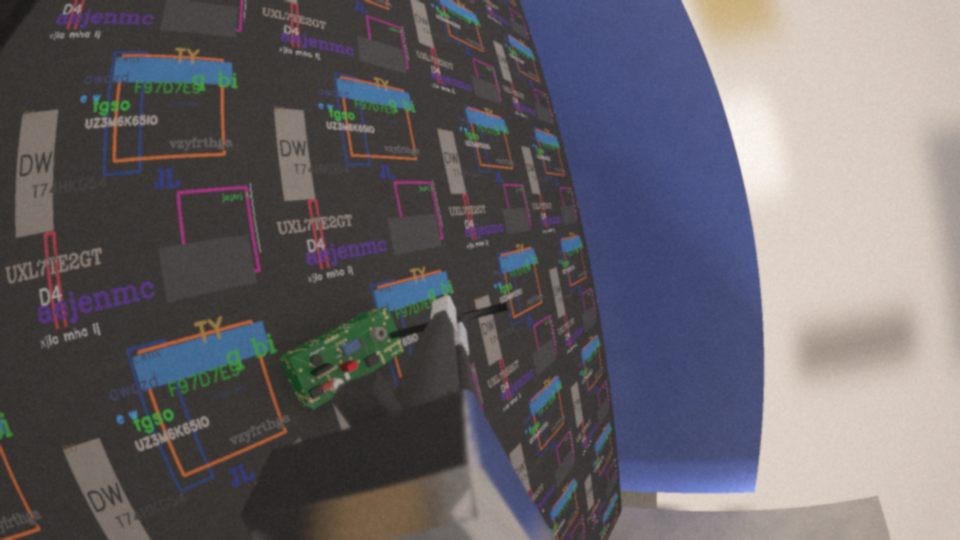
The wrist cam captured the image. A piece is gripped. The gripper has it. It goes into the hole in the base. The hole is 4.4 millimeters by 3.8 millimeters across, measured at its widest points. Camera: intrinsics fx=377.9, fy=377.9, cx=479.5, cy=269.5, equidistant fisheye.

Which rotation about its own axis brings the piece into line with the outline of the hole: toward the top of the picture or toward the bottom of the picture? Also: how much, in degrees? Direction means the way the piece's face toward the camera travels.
Unclear from this view: probably between 41° up and 3° down. A closer look or another angle would help.
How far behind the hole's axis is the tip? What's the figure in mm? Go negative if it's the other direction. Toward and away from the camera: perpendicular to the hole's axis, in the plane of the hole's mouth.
-2.3
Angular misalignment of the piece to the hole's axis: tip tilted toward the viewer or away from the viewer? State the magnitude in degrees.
Toward, 1°
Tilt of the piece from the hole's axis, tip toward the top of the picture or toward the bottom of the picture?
Down
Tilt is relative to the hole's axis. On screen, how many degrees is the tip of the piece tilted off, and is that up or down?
8°, down
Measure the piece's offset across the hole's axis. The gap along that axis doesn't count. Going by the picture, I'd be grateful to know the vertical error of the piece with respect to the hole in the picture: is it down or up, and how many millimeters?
Down, 1.2 mm
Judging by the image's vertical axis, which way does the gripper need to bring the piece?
Up
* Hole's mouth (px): (381, 333)
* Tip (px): (390, 335)
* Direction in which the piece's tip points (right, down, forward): [-0.79, 0.27, 0.55]
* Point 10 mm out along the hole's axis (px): (392, 333)
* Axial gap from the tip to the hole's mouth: 11.5 mm
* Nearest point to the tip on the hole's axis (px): (393, 333)
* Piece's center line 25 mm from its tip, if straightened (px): (421, 334)
